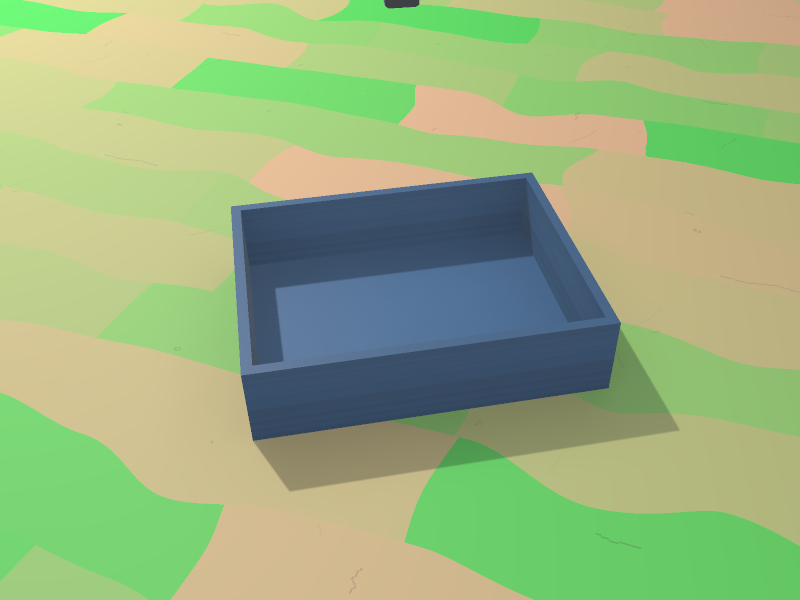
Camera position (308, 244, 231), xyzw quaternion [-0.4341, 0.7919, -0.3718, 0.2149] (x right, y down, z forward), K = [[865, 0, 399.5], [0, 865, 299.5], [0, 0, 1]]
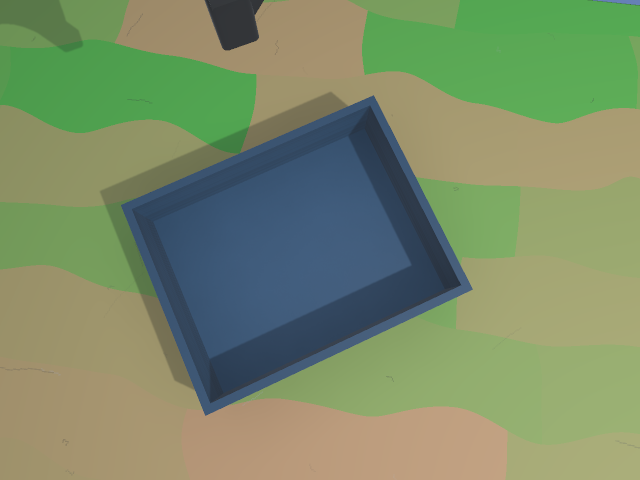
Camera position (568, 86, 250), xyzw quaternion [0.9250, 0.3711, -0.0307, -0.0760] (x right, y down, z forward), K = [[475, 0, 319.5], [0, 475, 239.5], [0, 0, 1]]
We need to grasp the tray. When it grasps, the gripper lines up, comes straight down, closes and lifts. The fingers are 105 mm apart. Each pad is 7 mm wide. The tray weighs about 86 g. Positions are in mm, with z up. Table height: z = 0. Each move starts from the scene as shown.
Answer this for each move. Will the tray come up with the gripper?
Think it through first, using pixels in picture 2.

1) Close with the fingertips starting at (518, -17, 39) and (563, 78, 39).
Open fingertips: (67, 413) and (297, 323)
Their height above the table: 39 mm
Way in: clear.
Between the pads: nothing. They close 7 mm short of it.
Answer: No

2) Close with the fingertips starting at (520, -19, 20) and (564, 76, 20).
Open fingertips: (89, 409) and (300, 327)
Their height above the table: 20 mm
Way in: clear.
The fingers overlap it by 13 mm from their tips.
Width at the pads: 3 mm
Once gripped, the pads press on it head-on.
Weight: about 86 g
Center of mass: (296, 253), 71 mm horizontally from the middle of where it's gripped
The pads can hold that.
Answer: Yes

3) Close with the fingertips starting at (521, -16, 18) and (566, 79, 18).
Open fingertips: (97, 406) and (306, 324)
Their height above the table: 18 mm
Way in: clear.
The fingers overlap it by 15 mm from their tips.
Width at the pads: 3 mm
Once gripped, the pads press on it head-on.
Weight: about 86 g
Center of mass: (296, 253), 71 mm horizontally from the middle of where it's gripped
The pads can hold that.
Answer: Yes

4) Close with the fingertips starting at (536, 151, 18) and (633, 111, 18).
Open fingertips: (362, 178) and (454, 375)
Their height above the table: 18 mm
Way in: clear.
The fingers overlap it by 14 mm from their tips.
Width at the pads: 4 mm
Once gripped, the pads press on it head-on.
Weight: about 86 g
Center of mass: (296, 253), 67 mm horizontally from the middle of where it's gripped
The pads can hold that.
Answer: Yes

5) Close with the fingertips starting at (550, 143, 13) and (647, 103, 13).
Open fingertips: (371, 211) and (463, 408)
Their height above the table: 13 mm
Way in: clear.
The fingers overlap it by 19 mm from their tips.
Width at the pads: 3 mm
Once gripped, the pads press on it head-on.
Weight: about 86 g
Center of mass: (296, 253), 66 mm horizontally from the middle of where it's gripped
The pads can hold that.
Answer: Yes

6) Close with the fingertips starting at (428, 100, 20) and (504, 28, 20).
Open fingertips: (142, 106) and (139, 312)
Their height above the table: 20 mm
Way in: clear.
The fingers overlap it by 12 mm from their tips.
They only catch its edge, so the first finger pushes it aside.
Answer: No
